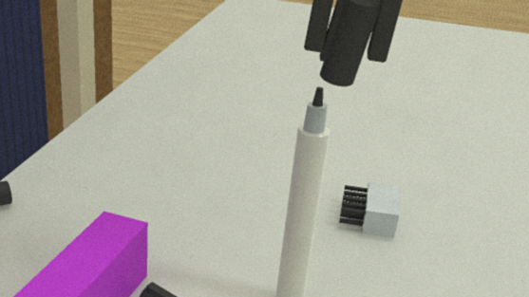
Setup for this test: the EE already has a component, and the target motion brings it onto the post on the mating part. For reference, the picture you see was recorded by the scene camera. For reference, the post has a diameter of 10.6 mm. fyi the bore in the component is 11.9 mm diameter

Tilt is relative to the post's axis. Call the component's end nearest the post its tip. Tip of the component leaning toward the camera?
No
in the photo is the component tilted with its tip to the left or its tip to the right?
left
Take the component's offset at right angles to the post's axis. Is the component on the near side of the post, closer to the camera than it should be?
Yes
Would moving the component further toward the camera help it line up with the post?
No
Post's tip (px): (319, 88)
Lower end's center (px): (336, 78)
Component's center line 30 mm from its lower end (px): (357, 14)
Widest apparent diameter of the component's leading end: 35 px
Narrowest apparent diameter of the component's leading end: 15 px
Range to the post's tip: 38.5 cm
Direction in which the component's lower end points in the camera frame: [-0.16, 0.74, 0.65]
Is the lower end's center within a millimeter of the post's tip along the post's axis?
No
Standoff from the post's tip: 10.3 mm
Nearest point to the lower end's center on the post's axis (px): (322, 67)
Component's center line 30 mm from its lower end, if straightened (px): (347, 11)
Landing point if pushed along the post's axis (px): (333, 99)
